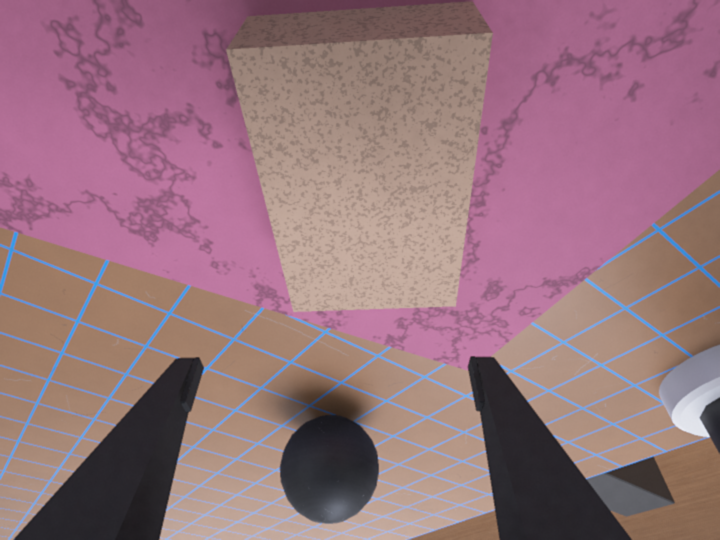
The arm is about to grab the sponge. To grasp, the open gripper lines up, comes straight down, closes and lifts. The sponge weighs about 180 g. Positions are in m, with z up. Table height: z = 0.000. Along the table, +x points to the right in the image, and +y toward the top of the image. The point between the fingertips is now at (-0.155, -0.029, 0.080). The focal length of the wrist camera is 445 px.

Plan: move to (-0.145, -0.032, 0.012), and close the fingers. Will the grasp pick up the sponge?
Yes

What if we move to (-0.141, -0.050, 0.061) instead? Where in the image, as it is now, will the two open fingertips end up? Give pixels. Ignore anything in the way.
(269, 350) and (489, 349)

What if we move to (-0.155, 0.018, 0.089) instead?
(139, 270) and (517, 268)

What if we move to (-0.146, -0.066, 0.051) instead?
(267, 354) and (465, 353)

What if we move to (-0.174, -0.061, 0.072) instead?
(179, 392) and (398, 392)
